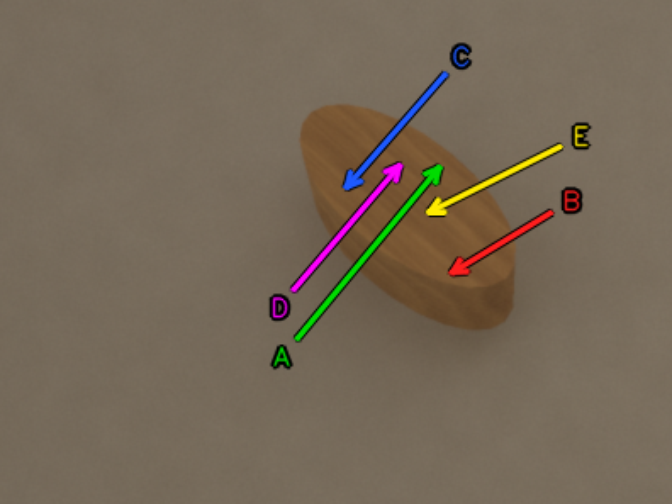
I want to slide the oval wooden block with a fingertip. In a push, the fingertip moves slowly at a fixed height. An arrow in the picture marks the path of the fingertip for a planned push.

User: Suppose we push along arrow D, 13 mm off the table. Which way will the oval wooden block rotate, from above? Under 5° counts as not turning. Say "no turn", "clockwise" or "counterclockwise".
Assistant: clockwise
